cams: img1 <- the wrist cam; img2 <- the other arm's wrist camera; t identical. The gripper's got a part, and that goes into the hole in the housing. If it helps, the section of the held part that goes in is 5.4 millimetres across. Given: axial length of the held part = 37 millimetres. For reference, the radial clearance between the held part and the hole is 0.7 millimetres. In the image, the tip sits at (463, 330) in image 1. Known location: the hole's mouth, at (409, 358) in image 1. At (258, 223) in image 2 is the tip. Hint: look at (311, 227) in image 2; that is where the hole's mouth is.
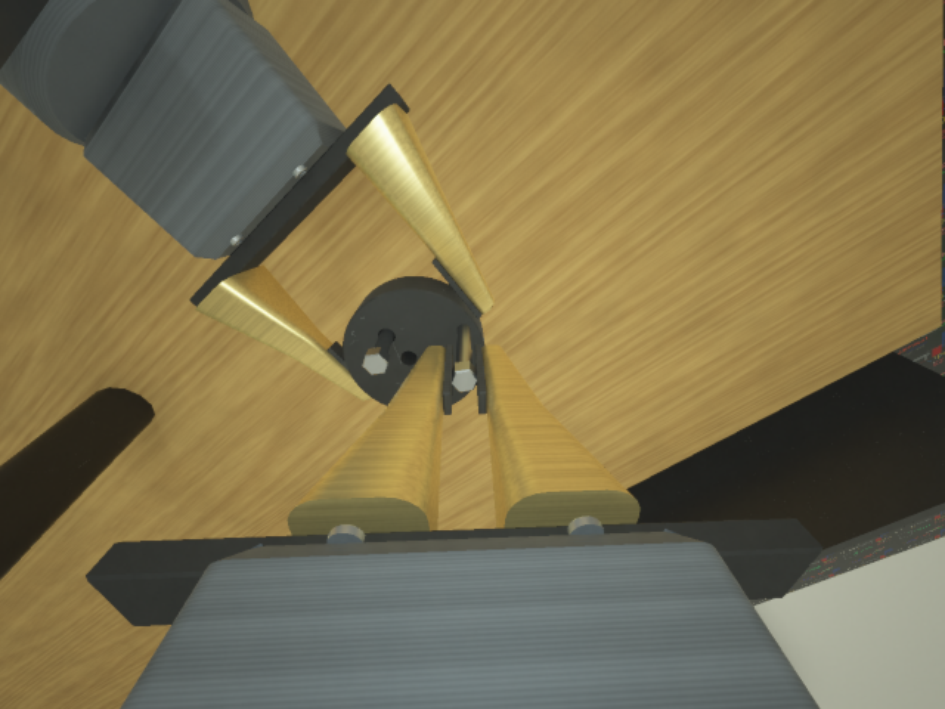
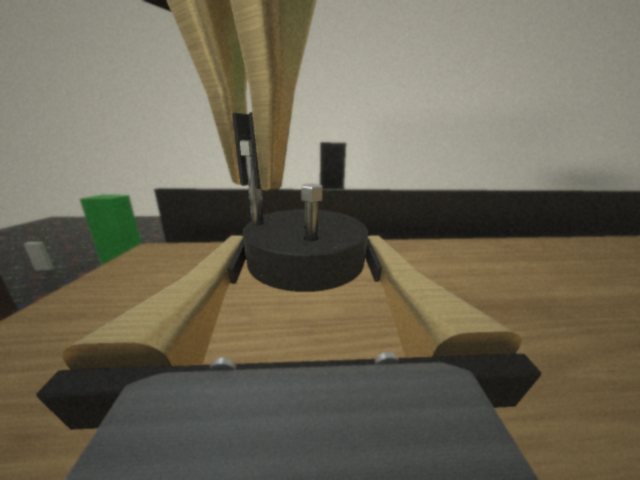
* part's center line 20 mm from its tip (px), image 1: (463, 354)
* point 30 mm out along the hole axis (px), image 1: (397, 402)
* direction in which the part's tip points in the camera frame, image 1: [-0.04, -0.50, 0.86]
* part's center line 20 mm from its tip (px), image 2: (254, 181)
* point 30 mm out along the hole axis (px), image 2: (311, 160)
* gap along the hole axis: 0.2 mm
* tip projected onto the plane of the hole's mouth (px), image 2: (258, 224)
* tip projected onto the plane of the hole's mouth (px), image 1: (463, 330)
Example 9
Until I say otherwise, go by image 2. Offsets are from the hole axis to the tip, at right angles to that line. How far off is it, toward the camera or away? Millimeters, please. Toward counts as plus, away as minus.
-6.7 mm
